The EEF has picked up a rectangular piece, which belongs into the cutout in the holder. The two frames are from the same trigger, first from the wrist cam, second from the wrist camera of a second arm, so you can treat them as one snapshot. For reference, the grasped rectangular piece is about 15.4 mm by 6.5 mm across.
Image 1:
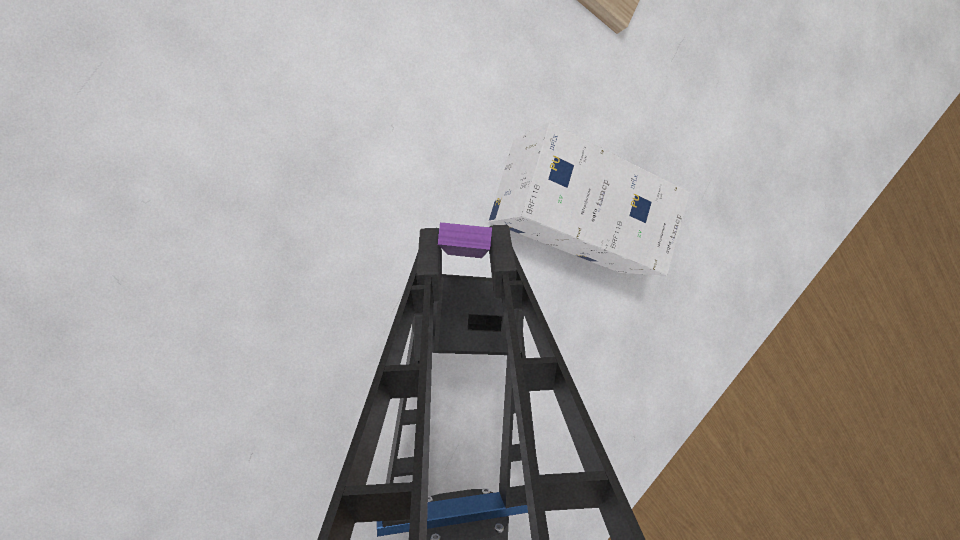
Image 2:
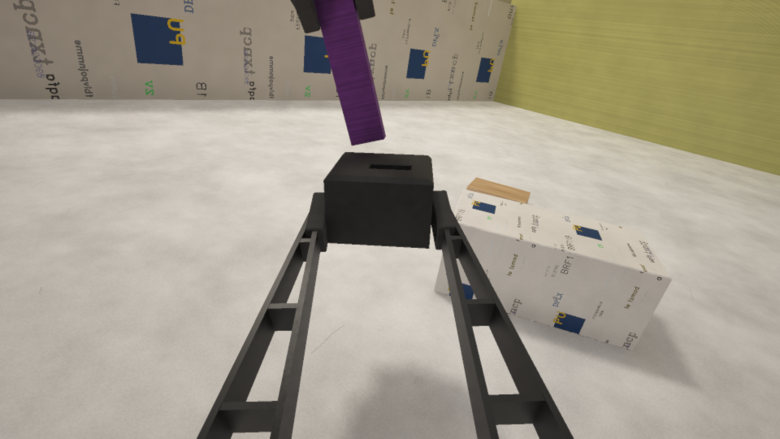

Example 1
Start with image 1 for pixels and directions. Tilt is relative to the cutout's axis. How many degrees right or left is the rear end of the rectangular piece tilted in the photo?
13.7° left.
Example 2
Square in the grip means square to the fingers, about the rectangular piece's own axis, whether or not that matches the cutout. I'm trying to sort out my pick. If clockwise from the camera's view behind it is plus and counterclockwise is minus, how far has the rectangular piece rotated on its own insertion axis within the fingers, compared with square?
8.4°
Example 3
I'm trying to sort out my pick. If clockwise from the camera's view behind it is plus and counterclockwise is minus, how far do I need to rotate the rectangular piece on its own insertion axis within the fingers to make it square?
-8.4°
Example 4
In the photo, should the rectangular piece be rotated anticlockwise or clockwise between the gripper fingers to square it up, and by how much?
It should be rotated 8.4° anticlockwise between the fingers.
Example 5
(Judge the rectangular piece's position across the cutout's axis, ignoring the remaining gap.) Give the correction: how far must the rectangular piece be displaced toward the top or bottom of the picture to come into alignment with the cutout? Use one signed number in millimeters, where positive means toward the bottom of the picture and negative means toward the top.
+33 mm
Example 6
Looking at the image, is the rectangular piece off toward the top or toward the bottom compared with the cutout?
It's off toward the top of the image.
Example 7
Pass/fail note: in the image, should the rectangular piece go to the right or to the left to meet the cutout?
To the right
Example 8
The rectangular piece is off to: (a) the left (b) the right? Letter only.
a
